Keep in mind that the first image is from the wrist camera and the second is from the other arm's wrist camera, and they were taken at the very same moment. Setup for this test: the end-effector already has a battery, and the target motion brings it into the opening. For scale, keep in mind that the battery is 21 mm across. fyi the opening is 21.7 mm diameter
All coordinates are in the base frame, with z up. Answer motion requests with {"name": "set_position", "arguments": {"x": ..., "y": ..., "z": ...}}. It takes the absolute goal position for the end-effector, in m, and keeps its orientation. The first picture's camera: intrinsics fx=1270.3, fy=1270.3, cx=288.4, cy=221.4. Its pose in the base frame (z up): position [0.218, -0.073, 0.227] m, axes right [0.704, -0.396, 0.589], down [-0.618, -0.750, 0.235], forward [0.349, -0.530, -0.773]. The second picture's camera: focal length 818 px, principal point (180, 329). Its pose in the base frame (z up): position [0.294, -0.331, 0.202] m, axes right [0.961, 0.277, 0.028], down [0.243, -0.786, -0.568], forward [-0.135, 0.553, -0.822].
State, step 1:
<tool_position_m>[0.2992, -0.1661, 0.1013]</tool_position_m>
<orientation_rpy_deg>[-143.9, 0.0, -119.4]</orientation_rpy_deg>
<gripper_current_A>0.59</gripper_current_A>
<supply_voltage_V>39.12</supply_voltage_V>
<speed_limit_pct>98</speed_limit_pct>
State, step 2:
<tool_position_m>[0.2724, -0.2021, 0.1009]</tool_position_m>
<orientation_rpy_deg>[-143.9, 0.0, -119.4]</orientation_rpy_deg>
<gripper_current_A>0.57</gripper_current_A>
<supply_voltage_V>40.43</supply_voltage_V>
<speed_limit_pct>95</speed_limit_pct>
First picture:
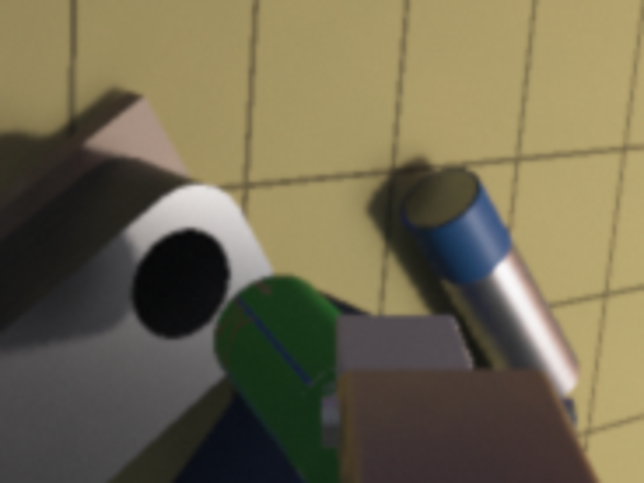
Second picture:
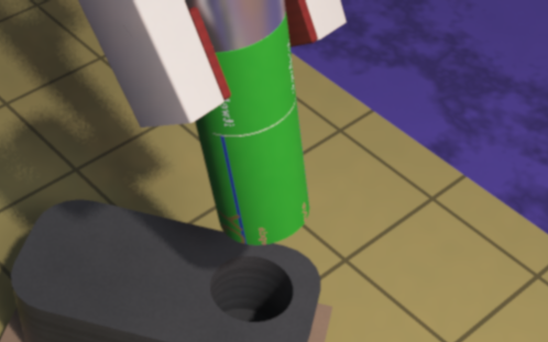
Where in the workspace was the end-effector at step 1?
[0.2992, -0.1661, 0.1013]
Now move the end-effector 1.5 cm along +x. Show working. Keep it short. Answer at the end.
Now at [0.2724, -0.2021, 0.1009]
Move by [0.0150, 0.0000, 0.0000]
x: 0.2724 + 0.0150 = 0.2874
y: -0.2021 + 0.0000 = -0.2021
z: 0.1009 + 0.0000 = 0.1009
=> {"name": "set_position", "arguments": {"x": 0.2874, "y": -0.2021, "z": 0.1009}}
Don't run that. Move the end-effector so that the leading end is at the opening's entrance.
{"name": "set_position", "arguments": {"x": 0.2724, "y": -0.2021, "z": 0.0725}}
